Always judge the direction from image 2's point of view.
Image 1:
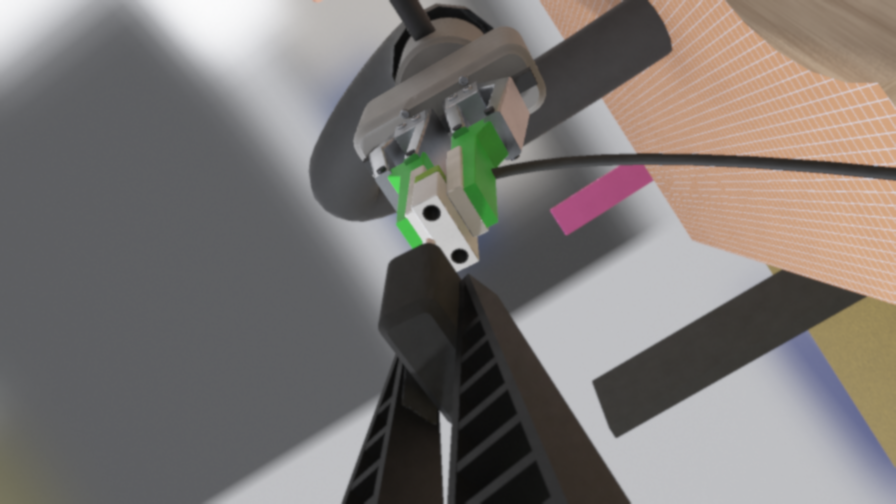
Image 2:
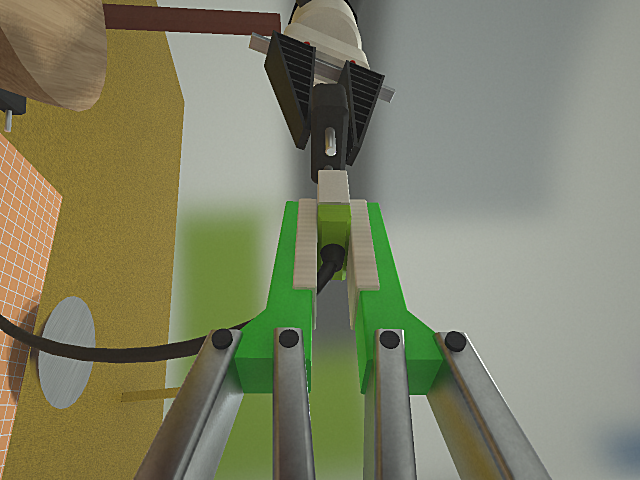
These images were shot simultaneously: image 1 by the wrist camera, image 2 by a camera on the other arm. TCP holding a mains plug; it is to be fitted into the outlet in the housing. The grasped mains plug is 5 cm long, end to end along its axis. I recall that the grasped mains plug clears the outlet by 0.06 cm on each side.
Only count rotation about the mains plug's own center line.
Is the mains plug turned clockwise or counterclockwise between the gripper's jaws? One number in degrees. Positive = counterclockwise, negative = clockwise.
19.6

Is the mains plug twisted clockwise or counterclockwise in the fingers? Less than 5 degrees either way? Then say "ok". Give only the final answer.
counterclockwise
